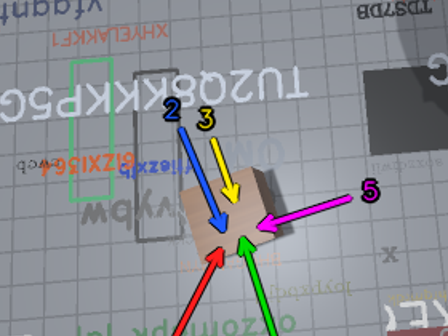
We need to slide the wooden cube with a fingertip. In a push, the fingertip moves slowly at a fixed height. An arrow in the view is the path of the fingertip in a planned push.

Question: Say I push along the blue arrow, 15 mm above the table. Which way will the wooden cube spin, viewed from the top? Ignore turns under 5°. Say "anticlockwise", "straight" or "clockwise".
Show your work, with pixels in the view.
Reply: The push goes from (181, 129) to (223, 229).
In the view, it goes mostly down.
The center of mass is at (234, 214).
The push's line passes left of the center of mass.
Pushing down, left of the center of mass, turns it counterclockwise.
Answer: anticlockwise
